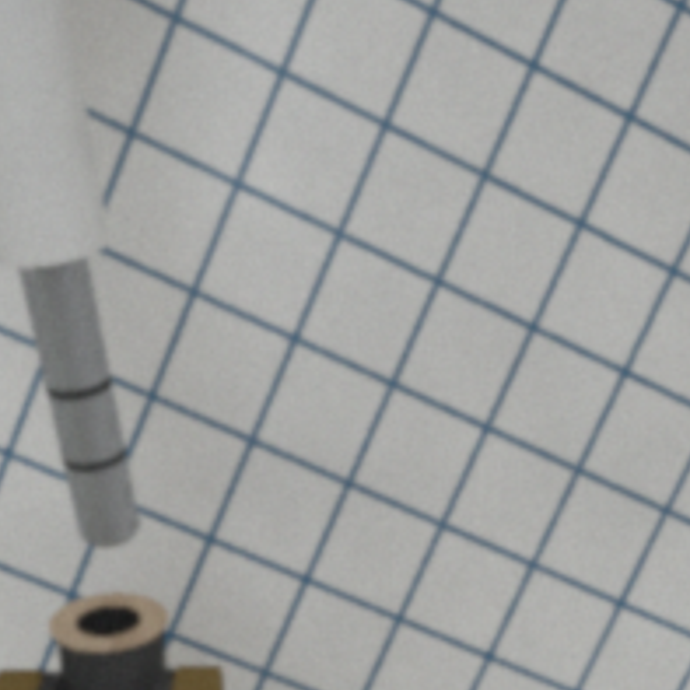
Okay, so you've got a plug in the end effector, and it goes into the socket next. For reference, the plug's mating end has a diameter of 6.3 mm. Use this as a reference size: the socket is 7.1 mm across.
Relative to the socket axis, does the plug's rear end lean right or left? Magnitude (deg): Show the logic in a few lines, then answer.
Tip at [111, 537]
30 mm back along its center line: [49, 245]
If it were straight, that would be at [77, 238]
The difference has a component of 29.1 px left
At about 11.15 px/mm, that's 29.1 / 11.15 = 2.6 mm
Its rear end leans asin(2.6 / 30) = 5° that way, so its tip points right
=> Left, 5°
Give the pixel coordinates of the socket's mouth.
[108, 621]
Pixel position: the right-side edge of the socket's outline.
[141, 617]
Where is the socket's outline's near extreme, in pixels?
[110, 637]
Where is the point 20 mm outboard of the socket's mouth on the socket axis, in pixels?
[87, 441]
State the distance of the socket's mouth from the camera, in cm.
14.7 cm
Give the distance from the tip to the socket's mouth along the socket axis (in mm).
8.9 mm
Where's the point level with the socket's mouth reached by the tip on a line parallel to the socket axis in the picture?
[120, 612]
